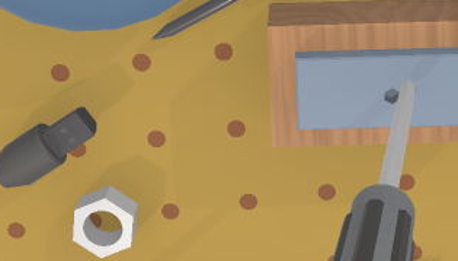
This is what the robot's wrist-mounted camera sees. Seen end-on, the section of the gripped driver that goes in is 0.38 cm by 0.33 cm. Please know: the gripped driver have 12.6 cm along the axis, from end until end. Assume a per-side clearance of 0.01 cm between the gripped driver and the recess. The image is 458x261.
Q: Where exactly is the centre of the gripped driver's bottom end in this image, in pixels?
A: (408, 87)
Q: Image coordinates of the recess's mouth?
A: (392, 96)
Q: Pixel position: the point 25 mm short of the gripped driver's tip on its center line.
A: (400, 126)
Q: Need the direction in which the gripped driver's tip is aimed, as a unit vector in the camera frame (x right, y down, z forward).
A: [0.18, -0.33, 0.93]
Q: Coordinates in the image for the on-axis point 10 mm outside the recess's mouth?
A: (396, 110)
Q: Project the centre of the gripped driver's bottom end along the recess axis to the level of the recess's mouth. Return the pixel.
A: (407, 84)
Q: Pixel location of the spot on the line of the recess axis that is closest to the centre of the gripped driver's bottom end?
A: (393, 99)
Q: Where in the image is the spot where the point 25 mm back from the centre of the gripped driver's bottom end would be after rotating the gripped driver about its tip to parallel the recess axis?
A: (421, 126)
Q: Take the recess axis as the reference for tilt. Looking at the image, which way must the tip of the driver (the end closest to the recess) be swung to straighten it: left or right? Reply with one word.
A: left
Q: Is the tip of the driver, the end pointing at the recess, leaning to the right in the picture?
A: Yes
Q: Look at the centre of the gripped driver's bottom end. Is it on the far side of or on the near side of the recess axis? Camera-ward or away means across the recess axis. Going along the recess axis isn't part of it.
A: near side
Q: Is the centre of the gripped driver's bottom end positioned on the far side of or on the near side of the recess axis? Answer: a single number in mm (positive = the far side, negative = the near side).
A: -1.8
